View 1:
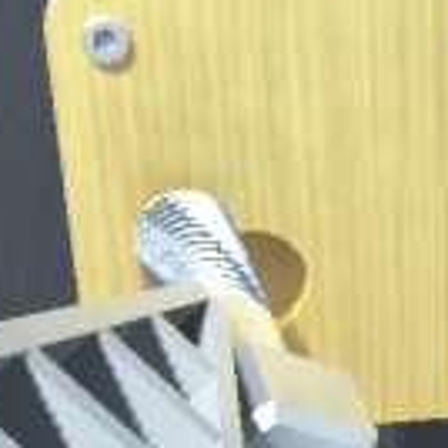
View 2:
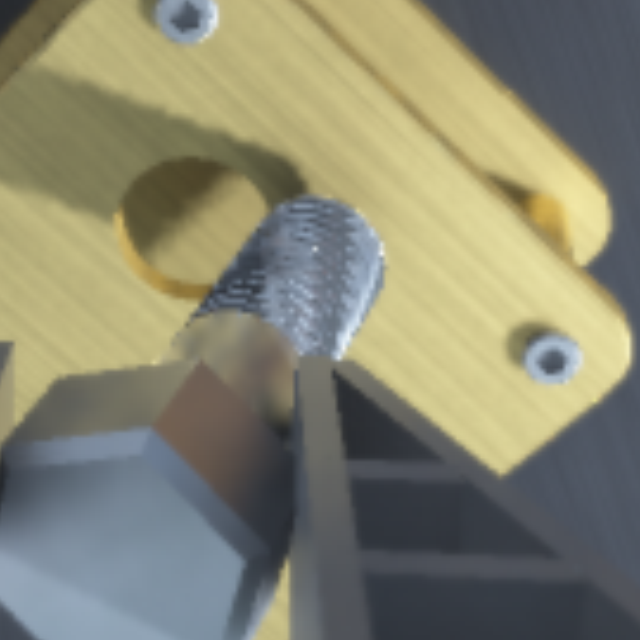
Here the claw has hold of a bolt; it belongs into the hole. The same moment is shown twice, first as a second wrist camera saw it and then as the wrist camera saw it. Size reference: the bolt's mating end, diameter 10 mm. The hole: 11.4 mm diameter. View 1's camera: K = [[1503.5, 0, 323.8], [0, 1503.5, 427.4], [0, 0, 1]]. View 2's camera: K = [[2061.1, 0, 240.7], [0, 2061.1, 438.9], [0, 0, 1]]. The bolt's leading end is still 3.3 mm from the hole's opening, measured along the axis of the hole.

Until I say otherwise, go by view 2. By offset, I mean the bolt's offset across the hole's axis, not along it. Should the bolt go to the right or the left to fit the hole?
It should go to the left.
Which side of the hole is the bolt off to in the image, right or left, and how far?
Right, 9 mm
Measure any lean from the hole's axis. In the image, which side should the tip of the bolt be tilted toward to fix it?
Left
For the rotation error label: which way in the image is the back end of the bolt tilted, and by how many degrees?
Left, 12°
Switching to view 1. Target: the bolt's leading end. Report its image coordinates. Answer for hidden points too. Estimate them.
x=183, y=234
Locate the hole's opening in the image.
x=252, y=284
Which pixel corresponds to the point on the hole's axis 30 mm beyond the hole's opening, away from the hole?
x=272, y=416
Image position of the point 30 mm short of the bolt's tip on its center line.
x=244, y=408
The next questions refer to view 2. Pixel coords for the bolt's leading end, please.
x=320, y=257
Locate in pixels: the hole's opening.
x=193, y=230
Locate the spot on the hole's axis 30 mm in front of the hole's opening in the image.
x=140, y=435
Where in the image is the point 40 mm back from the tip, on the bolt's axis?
x=131, y=542
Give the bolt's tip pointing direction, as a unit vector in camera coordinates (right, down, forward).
[0.29, -0.47, 0.83]
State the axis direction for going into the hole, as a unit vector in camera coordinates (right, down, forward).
[0.09, -0.50, 0.86]
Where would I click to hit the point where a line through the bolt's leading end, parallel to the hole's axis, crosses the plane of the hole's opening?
x=323, y=238
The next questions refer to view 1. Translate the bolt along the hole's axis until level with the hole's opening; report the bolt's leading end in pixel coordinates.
x=182, y=223
